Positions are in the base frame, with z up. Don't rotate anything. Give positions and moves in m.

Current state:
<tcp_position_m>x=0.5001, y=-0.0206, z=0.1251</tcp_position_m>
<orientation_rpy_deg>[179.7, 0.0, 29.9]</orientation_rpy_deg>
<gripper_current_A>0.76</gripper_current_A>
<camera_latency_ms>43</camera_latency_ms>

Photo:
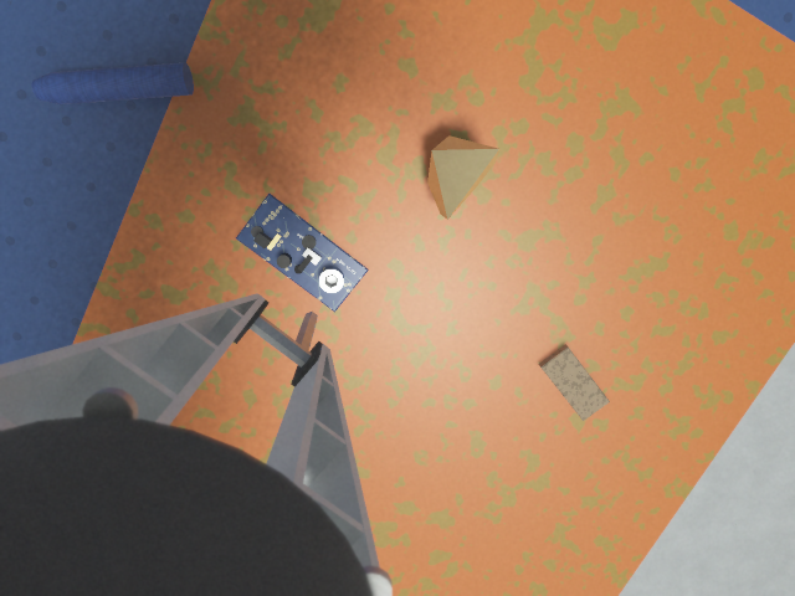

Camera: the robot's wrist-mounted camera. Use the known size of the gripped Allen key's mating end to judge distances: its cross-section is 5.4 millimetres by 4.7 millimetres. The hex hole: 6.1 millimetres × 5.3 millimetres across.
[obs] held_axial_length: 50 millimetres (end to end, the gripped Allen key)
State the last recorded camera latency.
43 ms
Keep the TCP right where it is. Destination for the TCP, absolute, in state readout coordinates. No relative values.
x=0.5001, y=-0.0206, z=0.1251
